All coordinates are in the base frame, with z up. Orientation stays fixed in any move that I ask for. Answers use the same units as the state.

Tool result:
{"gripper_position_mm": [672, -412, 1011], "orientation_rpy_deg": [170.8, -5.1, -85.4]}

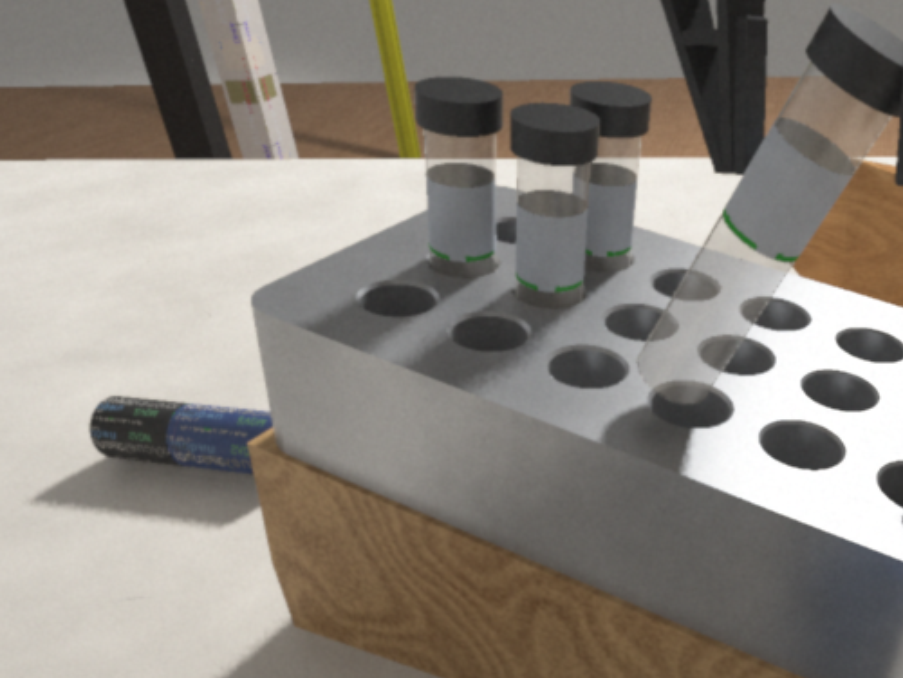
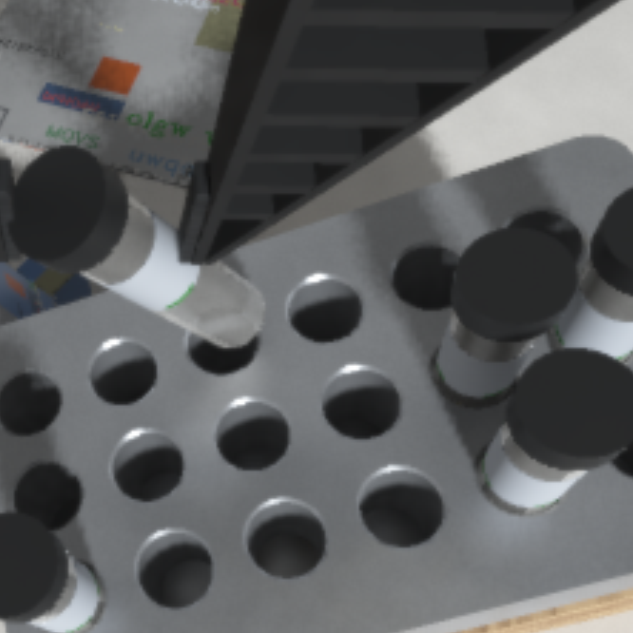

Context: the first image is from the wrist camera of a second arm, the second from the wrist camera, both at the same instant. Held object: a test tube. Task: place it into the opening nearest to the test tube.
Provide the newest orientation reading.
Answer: [170.8, -5.1, -85.4]
